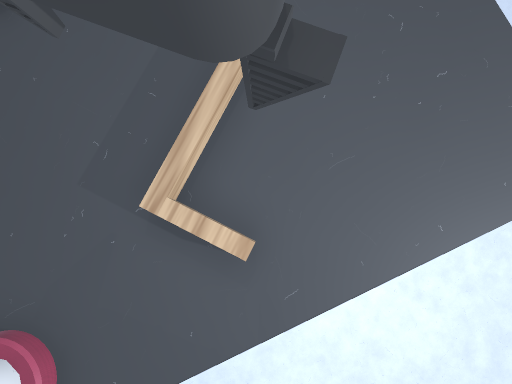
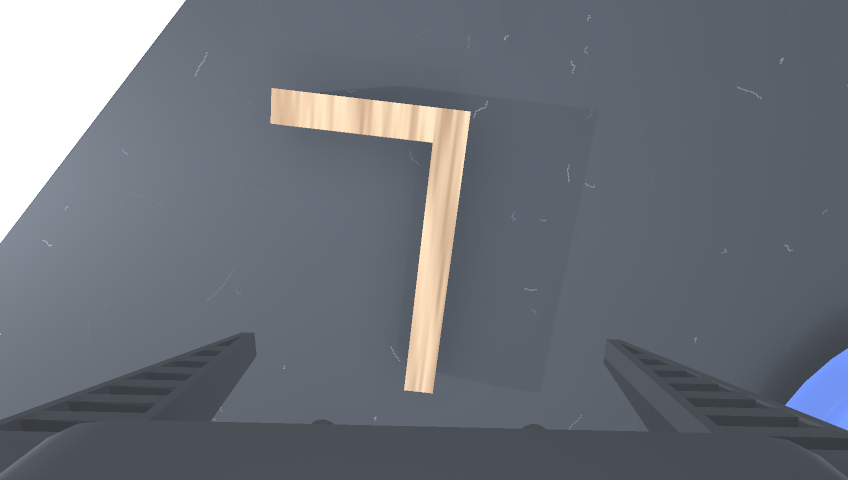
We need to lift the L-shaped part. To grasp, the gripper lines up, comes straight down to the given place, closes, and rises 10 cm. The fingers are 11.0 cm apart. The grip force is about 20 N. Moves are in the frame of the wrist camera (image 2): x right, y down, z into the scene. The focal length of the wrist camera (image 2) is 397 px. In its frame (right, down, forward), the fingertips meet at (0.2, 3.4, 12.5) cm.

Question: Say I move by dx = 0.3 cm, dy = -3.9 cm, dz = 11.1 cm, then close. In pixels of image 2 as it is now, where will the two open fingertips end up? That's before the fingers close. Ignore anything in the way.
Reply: (340, 230) and (525, 233)

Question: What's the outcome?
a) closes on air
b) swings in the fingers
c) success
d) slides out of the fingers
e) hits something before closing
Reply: c

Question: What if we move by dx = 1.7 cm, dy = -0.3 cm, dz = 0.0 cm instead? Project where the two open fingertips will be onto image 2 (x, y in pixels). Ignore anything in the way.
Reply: (307, 333) and (658, 340)

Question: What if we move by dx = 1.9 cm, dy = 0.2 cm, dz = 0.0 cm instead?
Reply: (315, 350) and (665, 356)
